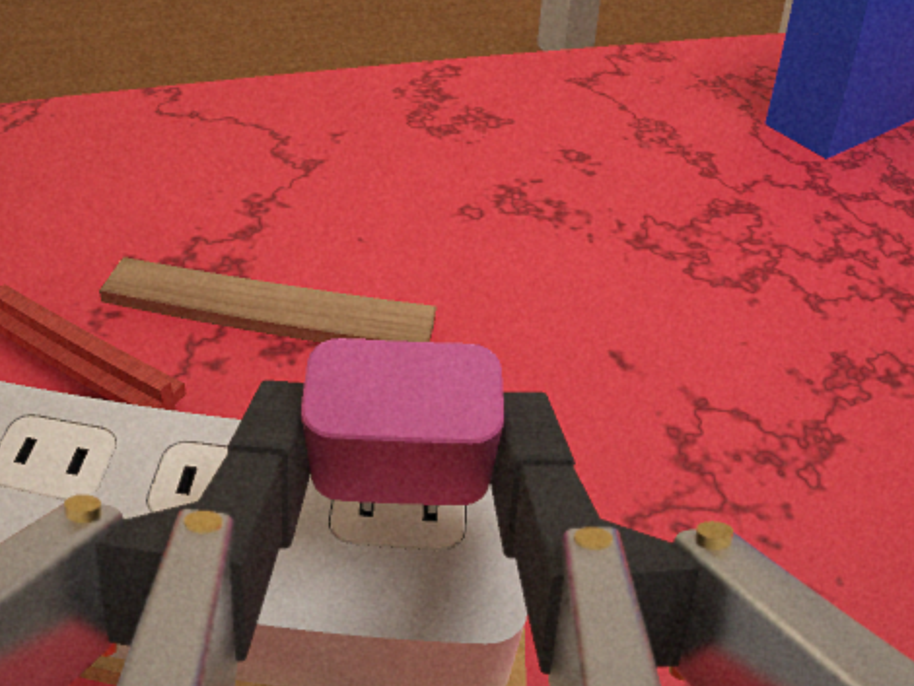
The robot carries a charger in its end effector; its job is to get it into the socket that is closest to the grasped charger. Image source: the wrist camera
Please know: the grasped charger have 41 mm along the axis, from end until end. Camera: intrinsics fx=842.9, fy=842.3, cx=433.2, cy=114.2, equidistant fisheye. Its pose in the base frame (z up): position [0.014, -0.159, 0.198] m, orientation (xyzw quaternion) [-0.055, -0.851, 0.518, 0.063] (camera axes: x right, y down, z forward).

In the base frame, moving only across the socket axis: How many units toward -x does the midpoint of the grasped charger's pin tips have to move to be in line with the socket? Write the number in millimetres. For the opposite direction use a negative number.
0.0
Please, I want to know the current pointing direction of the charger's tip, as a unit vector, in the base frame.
[-0.03, -0.18, -0.98]
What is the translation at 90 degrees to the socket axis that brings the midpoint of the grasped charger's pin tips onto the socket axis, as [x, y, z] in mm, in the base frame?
[0.0, -0.8, 0.0]
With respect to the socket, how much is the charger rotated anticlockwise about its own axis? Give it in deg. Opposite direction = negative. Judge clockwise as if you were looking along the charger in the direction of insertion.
+2
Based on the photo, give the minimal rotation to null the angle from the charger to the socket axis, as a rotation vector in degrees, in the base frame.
[11, -2, 0]
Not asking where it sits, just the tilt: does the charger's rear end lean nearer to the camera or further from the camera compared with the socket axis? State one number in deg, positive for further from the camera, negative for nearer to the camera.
-11
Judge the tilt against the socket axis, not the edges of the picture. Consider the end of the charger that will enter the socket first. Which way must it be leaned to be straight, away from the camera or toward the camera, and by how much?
Toward the camera, 11°
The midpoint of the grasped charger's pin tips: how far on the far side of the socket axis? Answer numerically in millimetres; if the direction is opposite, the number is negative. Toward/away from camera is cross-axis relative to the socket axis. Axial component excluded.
-0.8
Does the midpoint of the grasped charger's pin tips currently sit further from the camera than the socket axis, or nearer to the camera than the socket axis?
Nearer
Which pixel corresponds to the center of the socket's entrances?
(399, 504)
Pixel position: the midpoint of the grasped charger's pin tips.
(400, 499)
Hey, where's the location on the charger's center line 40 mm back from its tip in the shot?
(403, 391)
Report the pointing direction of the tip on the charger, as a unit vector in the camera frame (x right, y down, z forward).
[-0.05, 0.79, 0.61]
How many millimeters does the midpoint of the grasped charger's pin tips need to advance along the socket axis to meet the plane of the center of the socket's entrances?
2.8 mm
